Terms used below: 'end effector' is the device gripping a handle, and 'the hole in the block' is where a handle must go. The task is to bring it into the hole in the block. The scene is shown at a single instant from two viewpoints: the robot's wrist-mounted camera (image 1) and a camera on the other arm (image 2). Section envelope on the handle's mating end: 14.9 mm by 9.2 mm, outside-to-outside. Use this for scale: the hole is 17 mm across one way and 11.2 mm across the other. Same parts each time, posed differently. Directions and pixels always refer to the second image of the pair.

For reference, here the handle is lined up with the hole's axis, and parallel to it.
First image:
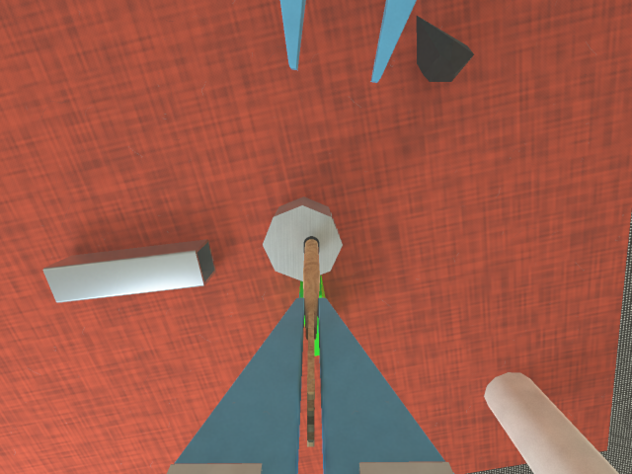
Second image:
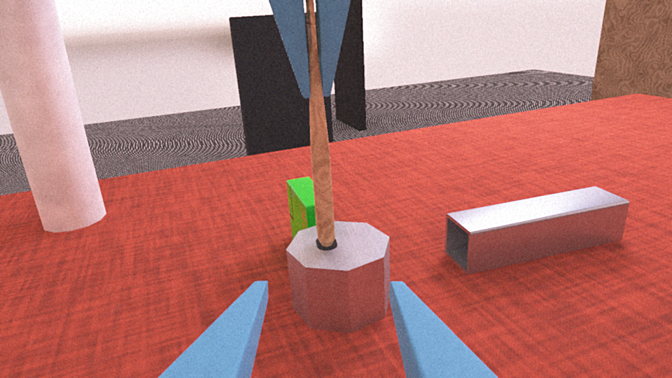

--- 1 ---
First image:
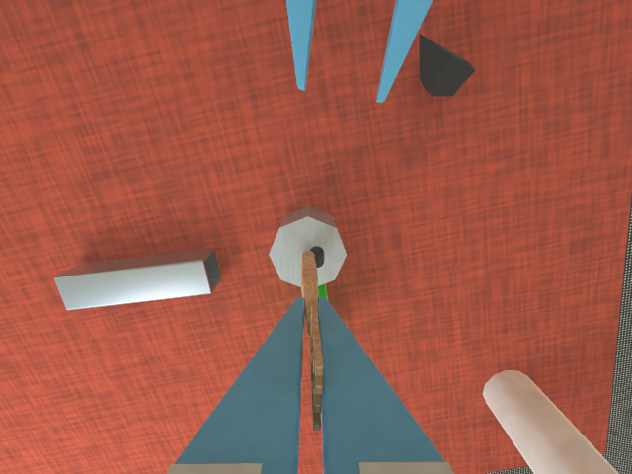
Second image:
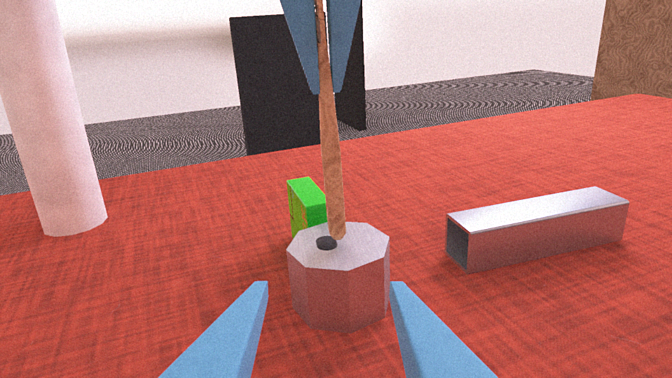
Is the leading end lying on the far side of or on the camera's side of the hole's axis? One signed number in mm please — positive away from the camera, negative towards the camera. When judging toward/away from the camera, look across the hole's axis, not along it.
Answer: 0.8
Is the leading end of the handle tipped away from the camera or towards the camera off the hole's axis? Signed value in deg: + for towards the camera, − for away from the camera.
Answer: -6
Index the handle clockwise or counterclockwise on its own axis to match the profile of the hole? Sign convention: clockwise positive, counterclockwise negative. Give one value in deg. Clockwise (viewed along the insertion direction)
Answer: -2
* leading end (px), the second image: (337, 235)

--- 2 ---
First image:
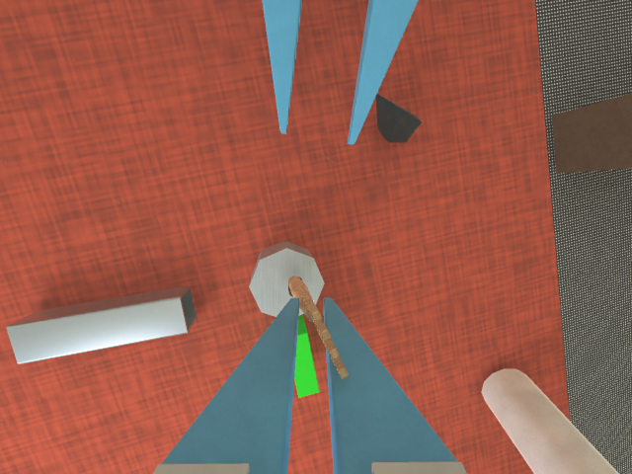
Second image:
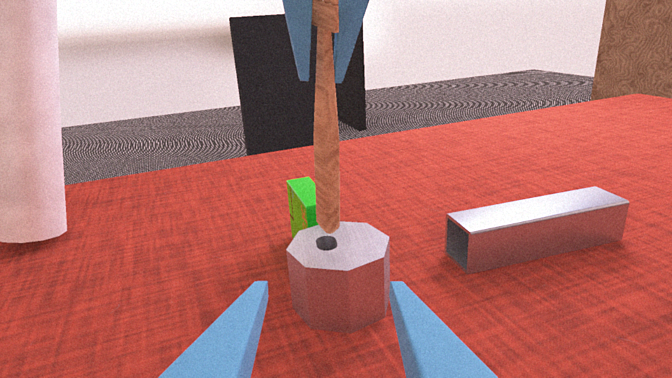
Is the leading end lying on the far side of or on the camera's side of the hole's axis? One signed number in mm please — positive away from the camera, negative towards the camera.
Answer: -4.7
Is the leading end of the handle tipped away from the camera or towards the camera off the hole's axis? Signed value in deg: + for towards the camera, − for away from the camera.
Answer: -11
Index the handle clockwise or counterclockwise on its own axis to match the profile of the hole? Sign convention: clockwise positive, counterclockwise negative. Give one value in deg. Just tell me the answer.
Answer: 23
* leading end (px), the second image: (328, 228)

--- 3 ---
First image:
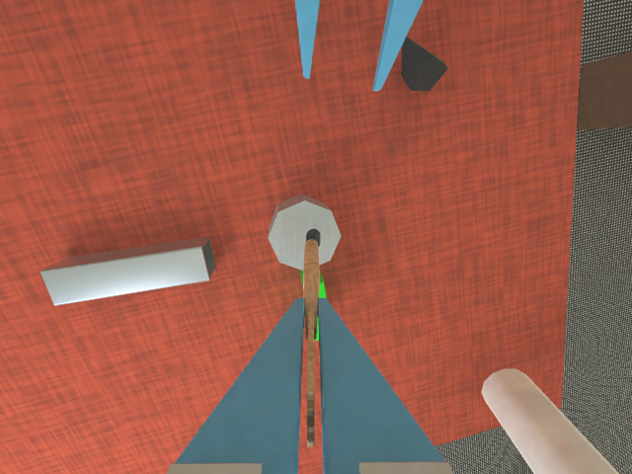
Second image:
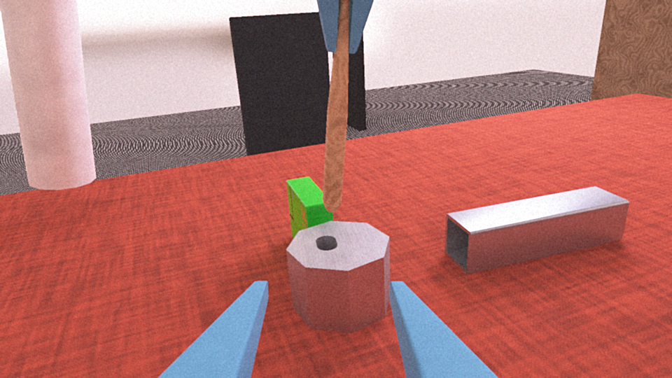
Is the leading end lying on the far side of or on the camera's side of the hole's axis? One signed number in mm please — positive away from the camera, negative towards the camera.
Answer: 0.6
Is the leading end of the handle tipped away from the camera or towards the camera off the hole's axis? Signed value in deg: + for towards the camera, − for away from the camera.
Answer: 1
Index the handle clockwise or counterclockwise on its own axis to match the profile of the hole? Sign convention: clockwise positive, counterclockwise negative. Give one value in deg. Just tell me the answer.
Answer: 0
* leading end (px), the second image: (331, 208)

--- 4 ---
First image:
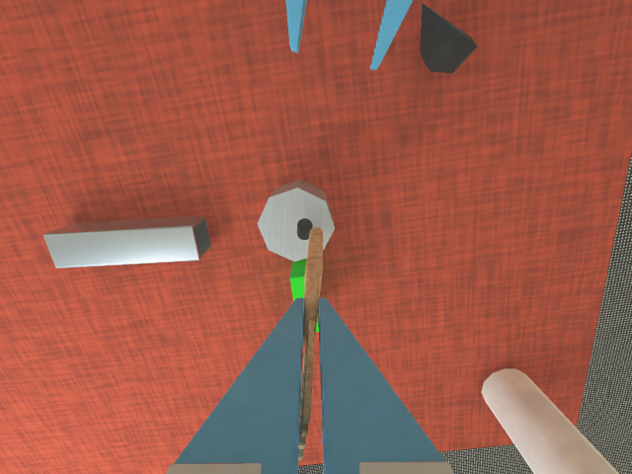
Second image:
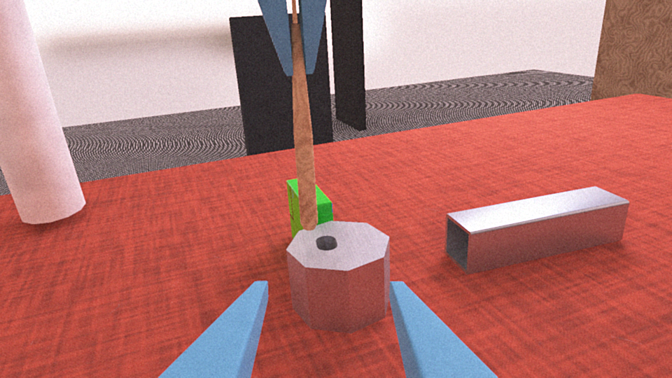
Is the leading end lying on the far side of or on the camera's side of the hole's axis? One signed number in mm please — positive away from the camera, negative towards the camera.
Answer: -0.9
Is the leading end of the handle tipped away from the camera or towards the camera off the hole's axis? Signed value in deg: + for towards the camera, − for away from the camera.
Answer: 4
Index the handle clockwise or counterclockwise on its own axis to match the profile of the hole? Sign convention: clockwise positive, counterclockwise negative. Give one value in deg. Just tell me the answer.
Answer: -4
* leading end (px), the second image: (309, 227)

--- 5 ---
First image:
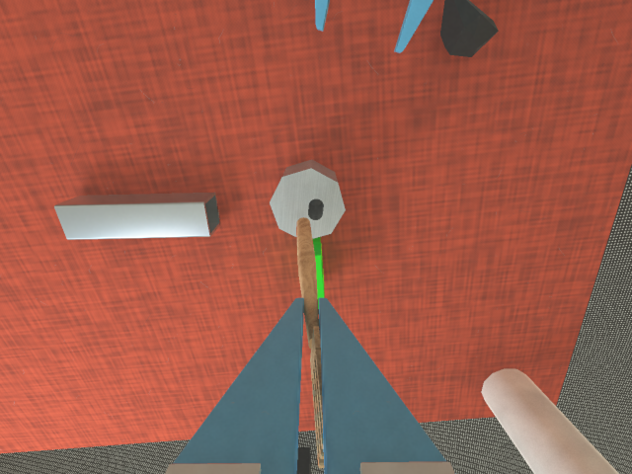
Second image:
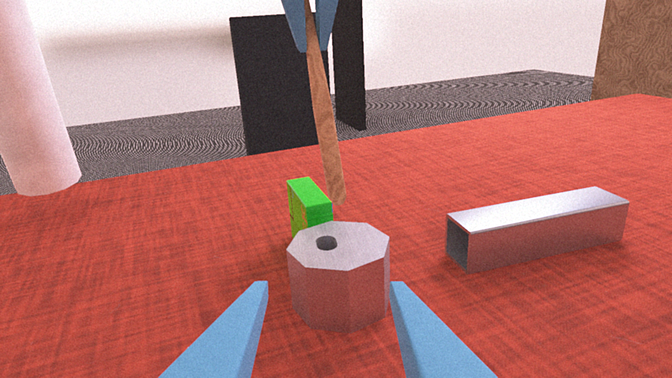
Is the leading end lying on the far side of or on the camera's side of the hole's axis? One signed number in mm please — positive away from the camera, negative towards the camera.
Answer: 5.6
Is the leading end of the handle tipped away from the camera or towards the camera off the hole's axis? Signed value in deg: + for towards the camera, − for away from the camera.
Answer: 4
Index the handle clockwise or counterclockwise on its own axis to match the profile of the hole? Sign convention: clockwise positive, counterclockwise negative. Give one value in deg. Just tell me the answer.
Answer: 2
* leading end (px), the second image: (338, 202)
